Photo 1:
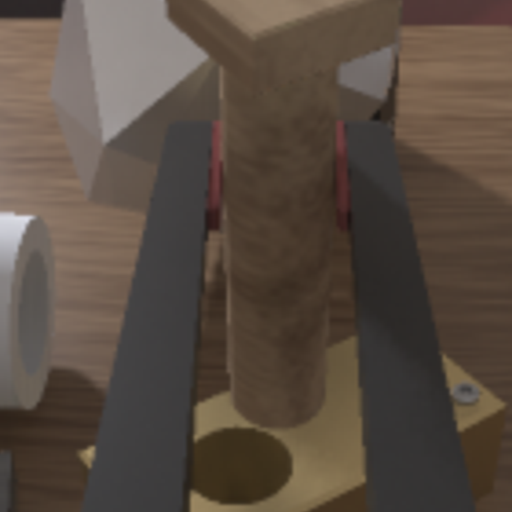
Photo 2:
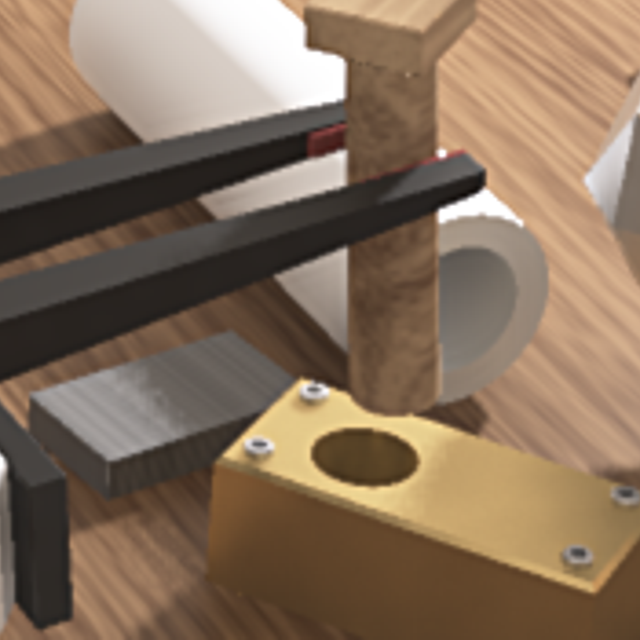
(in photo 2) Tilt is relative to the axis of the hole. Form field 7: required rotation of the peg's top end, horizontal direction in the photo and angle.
Right, 5°
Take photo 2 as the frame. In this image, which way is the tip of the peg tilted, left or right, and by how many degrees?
Right, 5 degrees
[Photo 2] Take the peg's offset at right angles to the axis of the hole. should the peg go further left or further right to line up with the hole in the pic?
further left
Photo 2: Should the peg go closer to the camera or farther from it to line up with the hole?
Farther
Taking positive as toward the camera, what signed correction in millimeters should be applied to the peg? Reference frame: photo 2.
-5.5 mm
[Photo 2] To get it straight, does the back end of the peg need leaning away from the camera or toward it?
Away from the camera
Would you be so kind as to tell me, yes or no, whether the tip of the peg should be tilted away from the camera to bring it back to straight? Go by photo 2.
No
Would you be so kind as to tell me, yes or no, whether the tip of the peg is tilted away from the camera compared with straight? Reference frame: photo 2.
Yes
